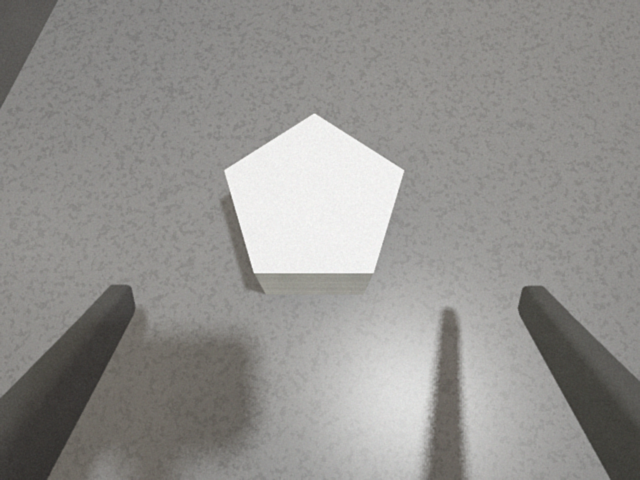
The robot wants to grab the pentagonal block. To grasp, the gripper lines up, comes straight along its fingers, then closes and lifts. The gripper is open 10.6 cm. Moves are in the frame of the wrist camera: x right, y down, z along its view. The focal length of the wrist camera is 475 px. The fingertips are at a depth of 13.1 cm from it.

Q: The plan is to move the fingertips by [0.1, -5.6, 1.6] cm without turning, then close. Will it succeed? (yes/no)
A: no
